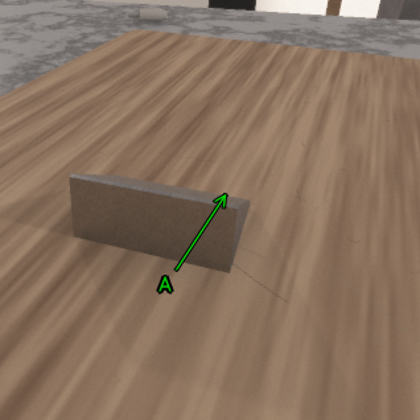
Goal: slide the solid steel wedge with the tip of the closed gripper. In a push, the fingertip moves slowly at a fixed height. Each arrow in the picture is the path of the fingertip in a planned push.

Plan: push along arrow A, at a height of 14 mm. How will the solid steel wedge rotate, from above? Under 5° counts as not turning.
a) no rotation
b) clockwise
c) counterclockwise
c
